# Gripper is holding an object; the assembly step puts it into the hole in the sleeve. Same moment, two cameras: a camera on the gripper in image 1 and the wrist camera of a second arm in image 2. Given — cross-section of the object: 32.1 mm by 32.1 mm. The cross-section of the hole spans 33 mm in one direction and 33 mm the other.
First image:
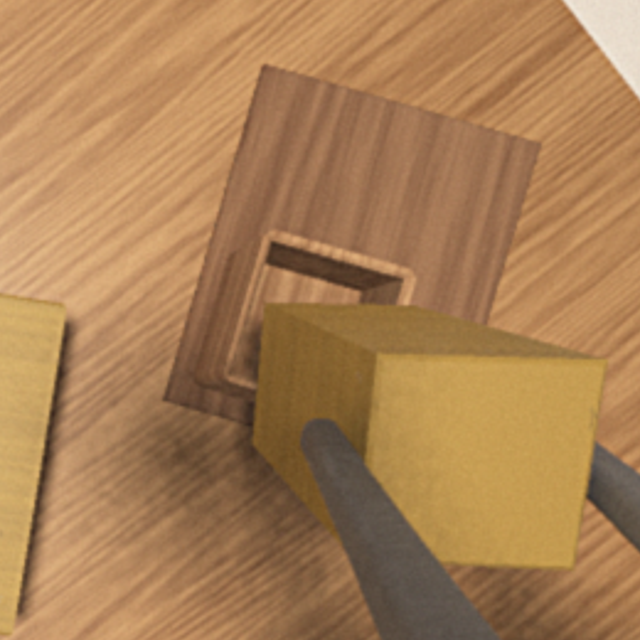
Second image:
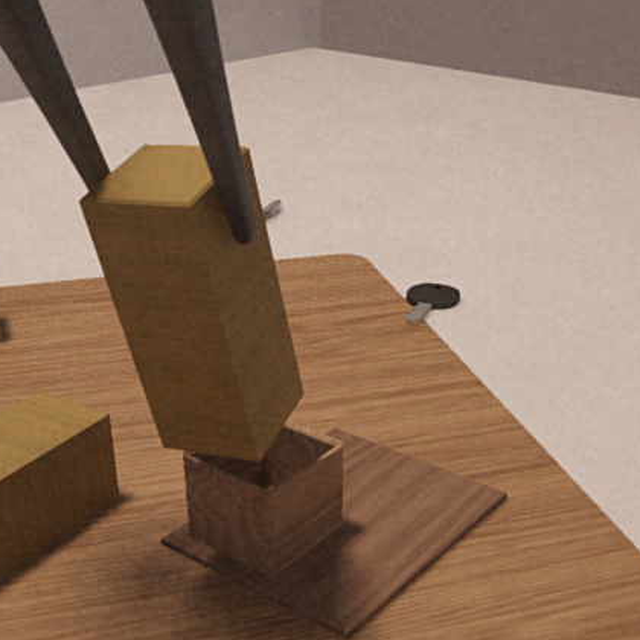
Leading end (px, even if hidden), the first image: (331, 375)
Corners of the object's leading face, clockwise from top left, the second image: (214, 386), (301, 397), (258, 461), (167, 448)
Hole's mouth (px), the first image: (319, 325)
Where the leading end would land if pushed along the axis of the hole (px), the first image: (307, 378)
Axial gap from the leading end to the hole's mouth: 15.5 mm
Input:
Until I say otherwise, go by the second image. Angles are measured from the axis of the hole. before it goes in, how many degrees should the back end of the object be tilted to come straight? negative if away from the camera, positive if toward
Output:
-8°
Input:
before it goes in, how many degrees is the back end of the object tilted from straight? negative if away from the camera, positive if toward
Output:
+8°
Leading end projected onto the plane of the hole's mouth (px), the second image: (237, 466)
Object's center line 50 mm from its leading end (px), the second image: (195, 279)
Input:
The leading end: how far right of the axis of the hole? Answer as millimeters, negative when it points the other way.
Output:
-8.2
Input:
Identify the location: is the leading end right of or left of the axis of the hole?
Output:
Left
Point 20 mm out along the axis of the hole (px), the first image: (352, 317)
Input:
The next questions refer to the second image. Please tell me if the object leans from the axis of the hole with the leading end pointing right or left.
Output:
Right
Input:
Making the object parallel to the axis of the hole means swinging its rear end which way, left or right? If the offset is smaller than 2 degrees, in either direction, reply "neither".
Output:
Right
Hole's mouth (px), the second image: (263, 448)
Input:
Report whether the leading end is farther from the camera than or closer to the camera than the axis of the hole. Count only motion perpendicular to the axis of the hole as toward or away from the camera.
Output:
Closer
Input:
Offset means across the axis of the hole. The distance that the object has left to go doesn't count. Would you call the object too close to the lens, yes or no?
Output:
Yes
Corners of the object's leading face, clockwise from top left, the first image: (267, 305), (409, 308), (393, 444), (255, 439)
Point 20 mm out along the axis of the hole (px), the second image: (261, 392)
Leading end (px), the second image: (235, 422)
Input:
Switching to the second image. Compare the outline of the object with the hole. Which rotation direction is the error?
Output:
Counterclockwise
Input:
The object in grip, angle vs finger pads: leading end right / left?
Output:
Right
